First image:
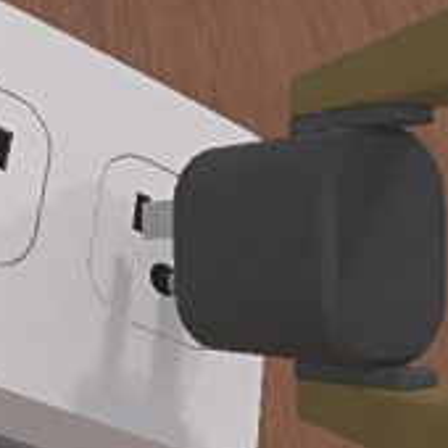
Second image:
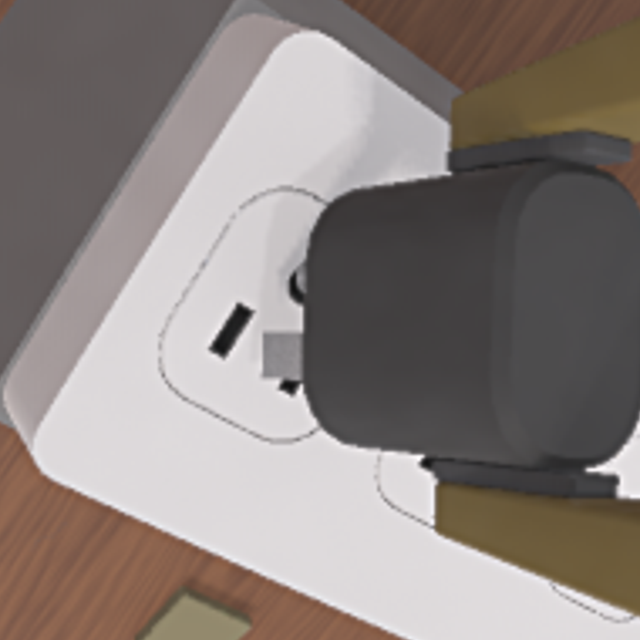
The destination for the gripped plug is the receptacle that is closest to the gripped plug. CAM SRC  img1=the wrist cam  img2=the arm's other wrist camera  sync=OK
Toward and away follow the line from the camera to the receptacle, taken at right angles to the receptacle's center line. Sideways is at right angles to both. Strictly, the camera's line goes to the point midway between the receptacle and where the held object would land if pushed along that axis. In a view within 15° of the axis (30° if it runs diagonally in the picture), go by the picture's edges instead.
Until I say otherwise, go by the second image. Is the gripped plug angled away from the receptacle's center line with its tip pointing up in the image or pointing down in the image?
Down
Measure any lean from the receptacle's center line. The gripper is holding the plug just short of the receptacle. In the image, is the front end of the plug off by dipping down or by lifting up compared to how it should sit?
down
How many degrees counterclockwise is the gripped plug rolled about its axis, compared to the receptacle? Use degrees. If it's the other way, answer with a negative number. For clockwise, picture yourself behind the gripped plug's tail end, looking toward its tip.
23
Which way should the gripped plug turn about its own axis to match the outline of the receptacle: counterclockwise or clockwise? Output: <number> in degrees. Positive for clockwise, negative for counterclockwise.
23
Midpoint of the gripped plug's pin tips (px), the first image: (177, 250)
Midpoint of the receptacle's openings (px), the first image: (167, 250)
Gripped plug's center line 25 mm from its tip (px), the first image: (264, 248)
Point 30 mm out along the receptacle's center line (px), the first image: (280, 184)
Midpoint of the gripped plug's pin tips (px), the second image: (306, 320)
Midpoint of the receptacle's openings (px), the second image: (286, 319)
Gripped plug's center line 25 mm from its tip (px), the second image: (419, 317)
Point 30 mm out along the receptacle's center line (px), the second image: (382, 399)
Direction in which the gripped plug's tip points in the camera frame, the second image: [-0.51, -0.06, 0.86]
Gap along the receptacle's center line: 3.8 mm
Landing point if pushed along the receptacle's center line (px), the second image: (295, 311)
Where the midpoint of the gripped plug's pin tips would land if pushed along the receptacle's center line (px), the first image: (164, 257)
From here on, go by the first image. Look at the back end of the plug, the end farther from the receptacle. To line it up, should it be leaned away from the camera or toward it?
Away
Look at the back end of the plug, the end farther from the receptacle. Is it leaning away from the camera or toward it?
Toward it
